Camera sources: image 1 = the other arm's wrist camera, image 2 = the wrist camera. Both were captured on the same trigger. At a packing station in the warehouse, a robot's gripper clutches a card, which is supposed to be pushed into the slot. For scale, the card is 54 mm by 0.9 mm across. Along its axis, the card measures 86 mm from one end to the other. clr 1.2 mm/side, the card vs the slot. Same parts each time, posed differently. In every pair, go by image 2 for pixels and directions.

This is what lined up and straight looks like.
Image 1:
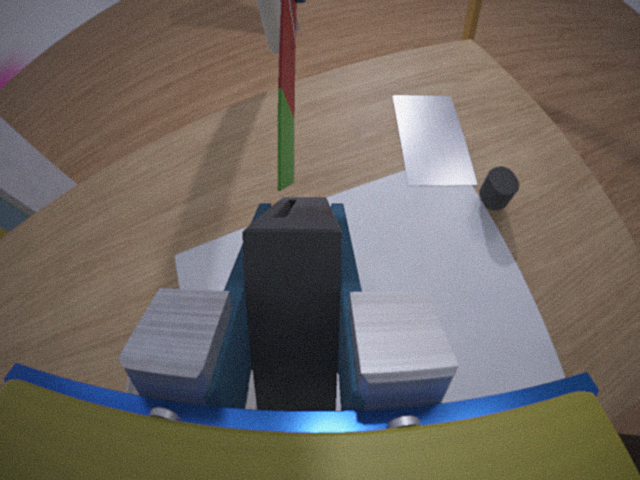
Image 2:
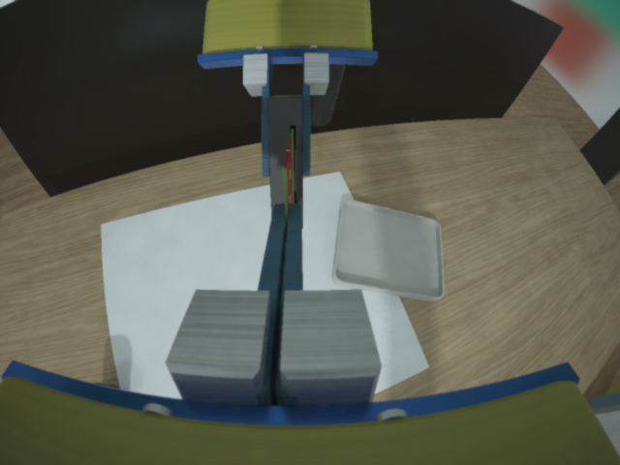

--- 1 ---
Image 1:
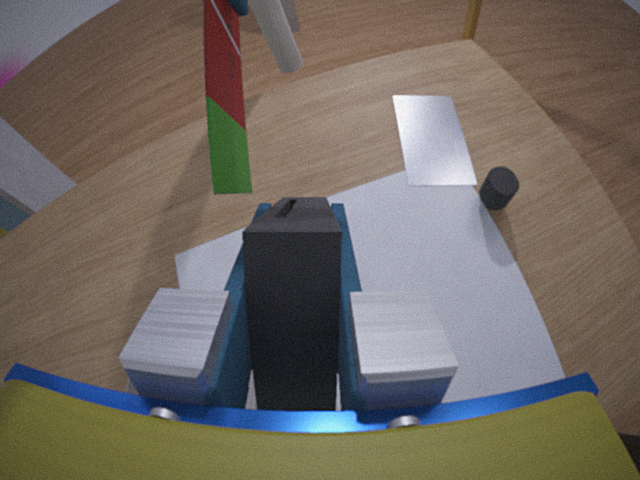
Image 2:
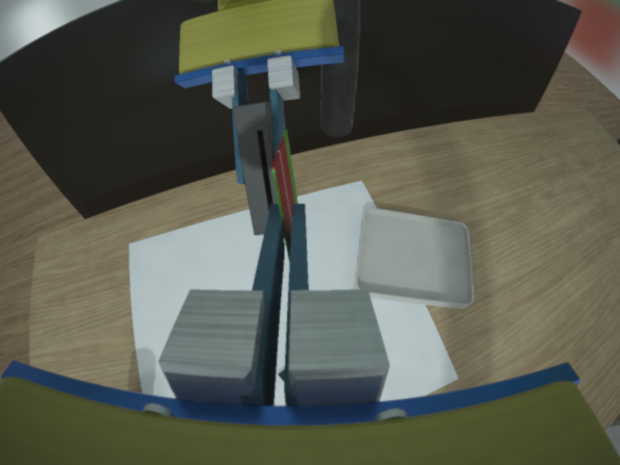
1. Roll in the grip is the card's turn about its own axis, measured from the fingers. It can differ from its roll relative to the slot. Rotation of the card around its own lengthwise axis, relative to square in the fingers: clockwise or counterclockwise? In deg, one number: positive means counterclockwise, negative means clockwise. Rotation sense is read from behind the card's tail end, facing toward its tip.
7.6
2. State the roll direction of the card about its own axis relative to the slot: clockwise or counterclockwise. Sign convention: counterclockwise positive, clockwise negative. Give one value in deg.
1.2
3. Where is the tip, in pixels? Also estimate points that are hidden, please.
(293, 174)
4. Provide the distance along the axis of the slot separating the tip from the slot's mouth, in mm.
4.3

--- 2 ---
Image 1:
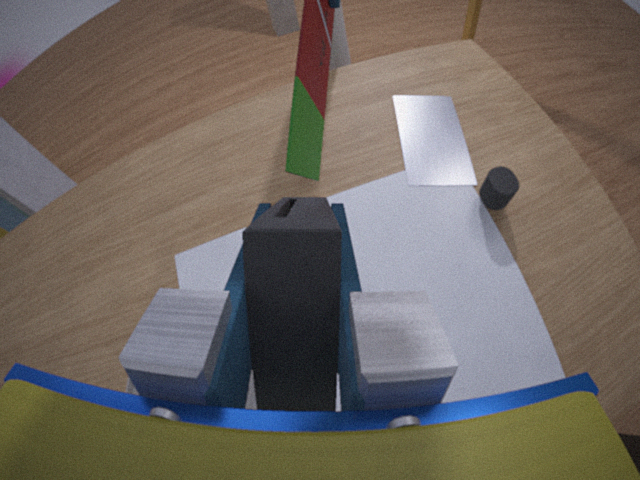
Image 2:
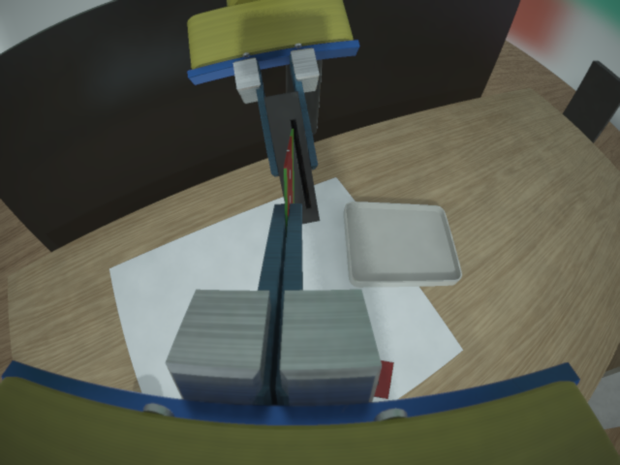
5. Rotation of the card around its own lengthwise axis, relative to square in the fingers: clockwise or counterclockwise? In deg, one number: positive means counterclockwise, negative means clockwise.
0.0
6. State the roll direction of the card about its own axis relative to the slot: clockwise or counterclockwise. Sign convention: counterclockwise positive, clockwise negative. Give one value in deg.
-9.5
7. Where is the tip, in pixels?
(293, 174)
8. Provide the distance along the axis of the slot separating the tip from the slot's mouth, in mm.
9.3
